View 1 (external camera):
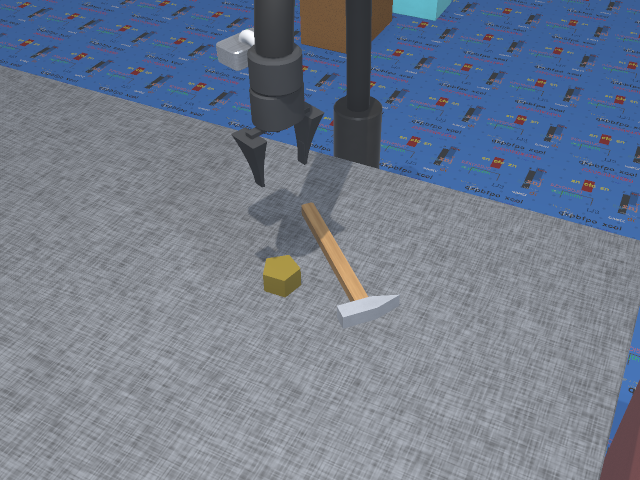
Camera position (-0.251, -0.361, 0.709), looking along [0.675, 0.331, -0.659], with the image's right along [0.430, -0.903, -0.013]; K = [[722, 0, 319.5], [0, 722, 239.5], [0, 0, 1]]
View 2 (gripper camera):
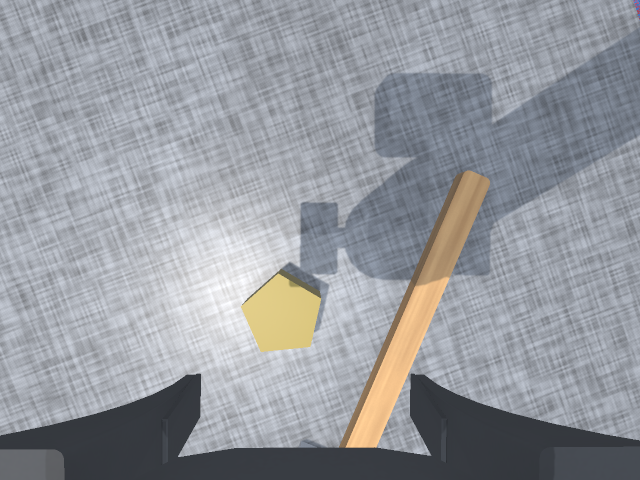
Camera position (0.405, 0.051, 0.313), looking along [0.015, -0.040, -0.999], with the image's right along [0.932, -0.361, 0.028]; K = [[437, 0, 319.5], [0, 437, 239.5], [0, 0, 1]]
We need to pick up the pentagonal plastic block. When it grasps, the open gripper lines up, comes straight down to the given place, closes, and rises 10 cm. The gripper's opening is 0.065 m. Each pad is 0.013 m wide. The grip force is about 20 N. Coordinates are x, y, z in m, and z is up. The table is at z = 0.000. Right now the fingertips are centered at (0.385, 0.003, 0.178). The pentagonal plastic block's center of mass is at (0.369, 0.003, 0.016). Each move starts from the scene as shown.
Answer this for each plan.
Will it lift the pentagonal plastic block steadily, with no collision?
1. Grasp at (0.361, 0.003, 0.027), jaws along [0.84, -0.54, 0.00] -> Yes.
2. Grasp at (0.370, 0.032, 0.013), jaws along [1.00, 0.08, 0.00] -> No.
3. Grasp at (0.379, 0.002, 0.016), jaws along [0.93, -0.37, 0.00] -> No.
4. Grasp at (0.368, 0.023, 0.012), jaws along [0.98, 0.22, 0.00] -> Yes.
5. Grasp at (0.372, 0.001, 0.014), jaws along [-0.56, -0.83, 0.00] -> Yes.
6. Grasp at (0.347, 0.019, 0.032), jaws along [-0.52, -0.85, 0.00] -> No.
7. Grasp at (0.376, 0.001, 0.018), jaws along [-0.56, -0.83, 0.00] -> Yes.
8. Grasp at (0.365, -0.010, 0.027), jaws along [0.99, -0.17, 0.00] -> Yes.
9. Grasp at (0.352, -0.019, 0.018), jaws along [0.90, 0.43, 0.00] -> No.
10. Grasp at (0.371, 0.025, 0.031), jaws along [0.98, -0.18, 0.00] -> No.
